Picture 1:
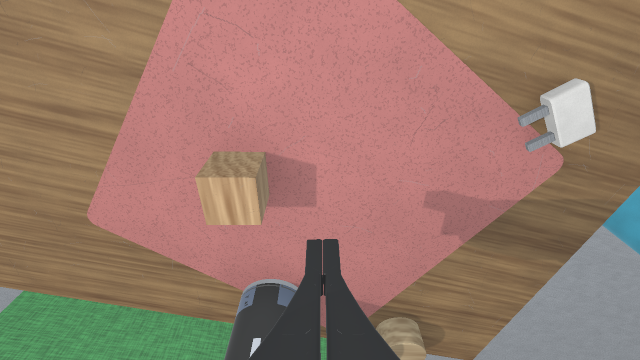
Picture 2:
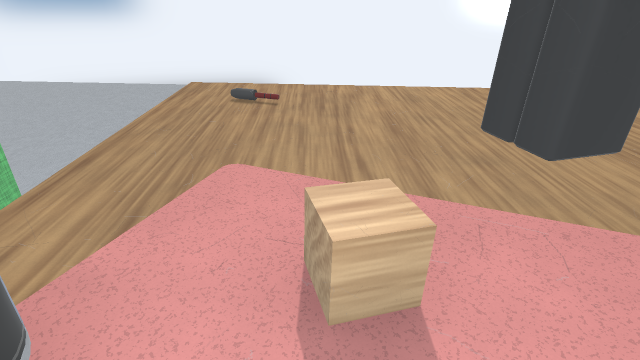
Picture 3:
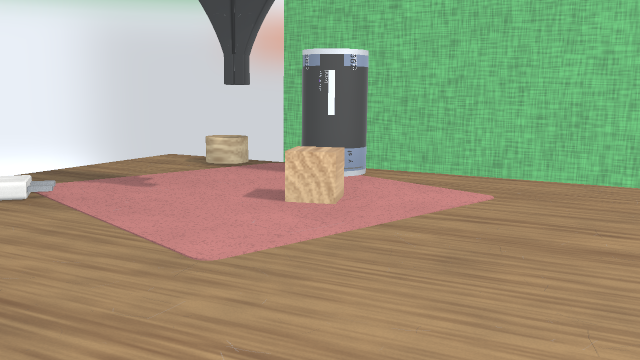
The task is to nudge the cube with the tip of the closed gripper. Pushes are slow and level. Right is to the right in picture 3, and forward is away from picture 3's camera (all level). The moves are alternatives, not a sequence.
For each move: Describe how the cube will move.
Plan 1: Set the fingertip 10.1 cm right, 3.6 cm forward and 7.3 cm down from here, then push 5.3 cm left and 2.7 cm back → It slides, and turns counterclockwise by about 20° (seen from above).
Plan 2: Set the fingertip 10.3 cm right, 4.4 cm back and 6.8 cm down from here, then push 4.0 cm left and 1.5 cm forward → It slides, and turns clockwise by about 30° (seen from above).
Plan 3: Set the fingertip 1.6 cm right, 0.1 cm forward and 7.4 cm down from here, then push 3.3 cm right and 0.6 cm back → It slides along with almost no turn.
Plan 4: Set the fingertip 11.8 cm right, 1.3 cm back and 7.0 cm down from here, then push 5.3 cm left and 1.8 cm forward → It slides, and turns counterclockwise by about 30° (seen from above).
